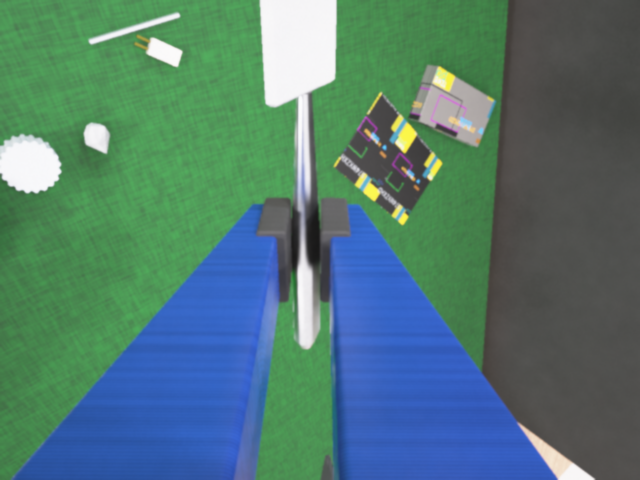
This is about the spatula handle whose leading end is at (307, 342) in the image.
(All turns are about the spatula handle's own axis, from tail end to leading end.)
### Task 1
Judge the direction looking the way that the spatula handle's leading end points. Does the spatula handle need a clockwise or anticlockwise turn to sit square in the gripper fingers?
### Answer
anticlockwise
